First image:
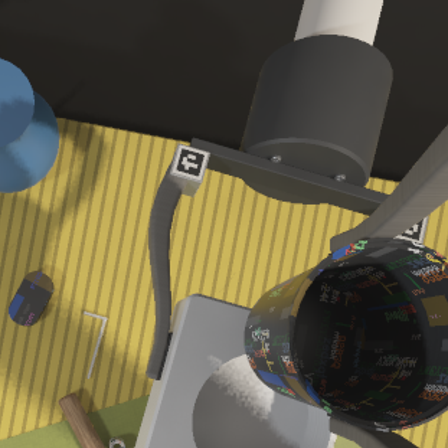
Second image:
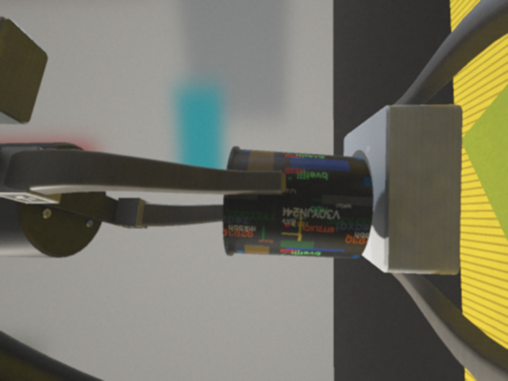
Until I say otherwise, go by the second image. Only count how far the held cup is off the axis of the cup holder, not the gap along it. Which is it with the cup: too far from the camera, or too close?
Too close to the camera, 42 mm.
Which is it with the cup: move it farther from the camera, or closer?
Move it farther from the camera, 42 mm.
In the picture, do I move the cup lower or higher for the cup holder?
Move it higher in the picture.
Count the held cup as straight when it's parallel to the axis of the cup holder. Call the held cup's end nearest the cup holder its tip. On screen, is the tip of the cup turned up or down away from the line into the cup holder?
down
